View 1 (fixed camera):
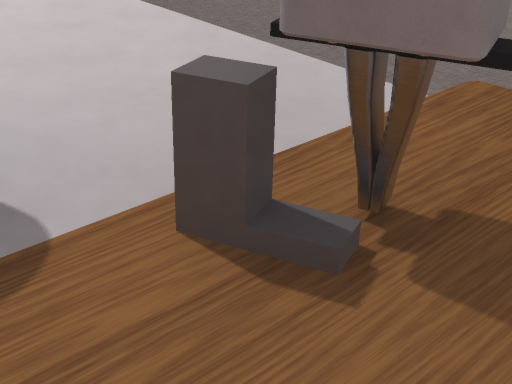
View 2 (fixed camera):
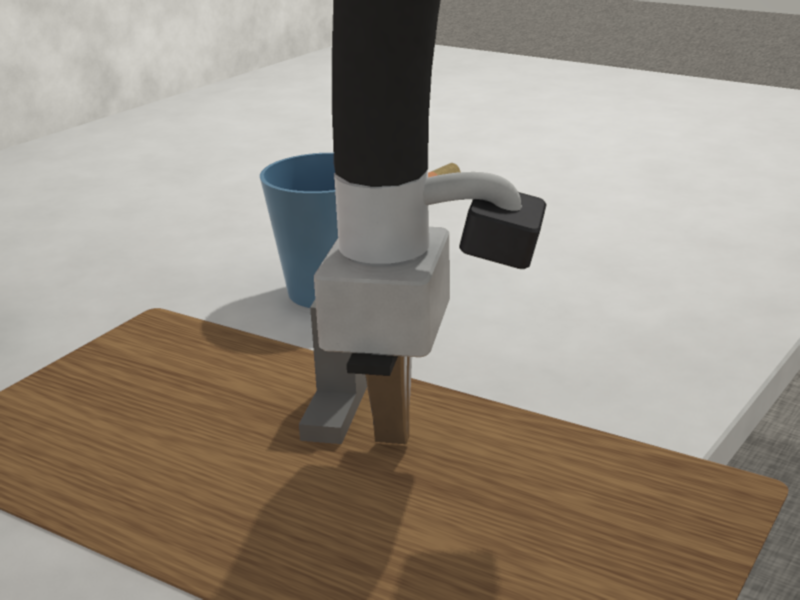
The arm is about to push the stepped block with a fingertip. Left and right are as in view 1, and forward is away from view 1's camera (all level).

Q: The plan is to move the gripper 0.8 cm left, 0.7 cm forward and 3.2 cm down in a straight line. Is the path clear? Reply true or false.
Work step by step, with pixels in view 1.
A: Path of the gripper's tip: (375, 201) to (348, 254)
Height above the table: 0.5 cm to -2.7 cm
After 0.6 cm, a finger hits the table at (379, 202).
Answer: false
